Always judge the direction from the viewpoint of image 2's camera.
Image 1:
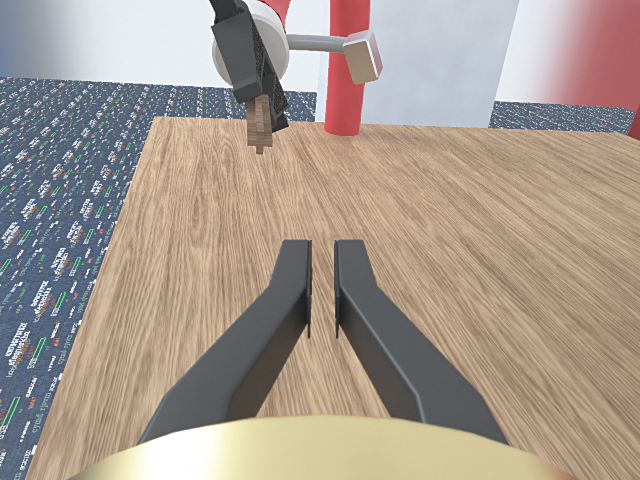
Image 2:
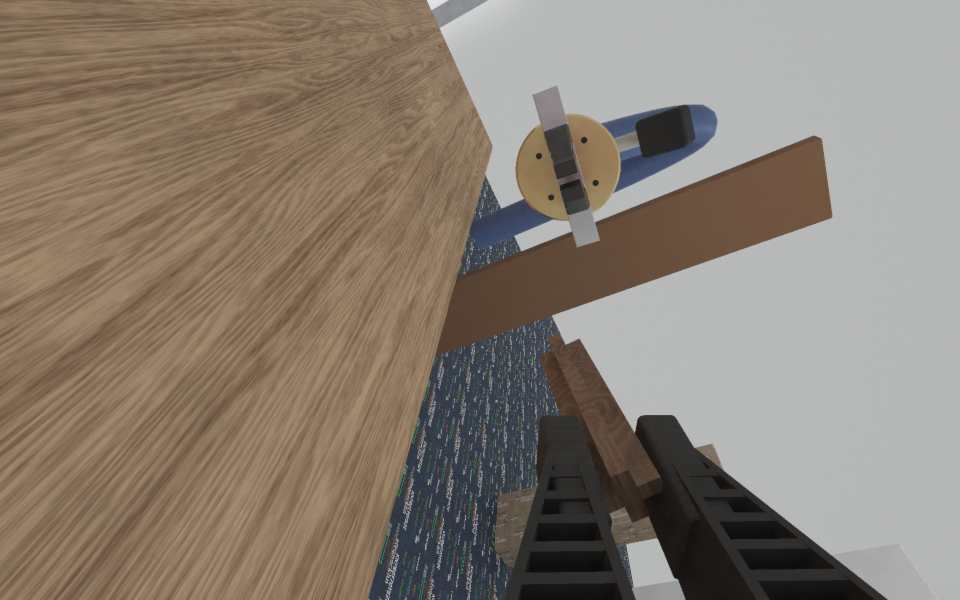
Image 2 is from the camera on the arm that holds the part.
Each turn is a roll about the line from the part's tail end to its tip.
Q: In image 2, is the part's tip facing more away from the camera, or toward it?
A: away
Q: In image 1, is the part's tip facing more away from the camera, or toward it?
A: toward
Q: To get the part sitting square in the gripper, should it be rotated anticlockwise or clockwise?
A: clockwise
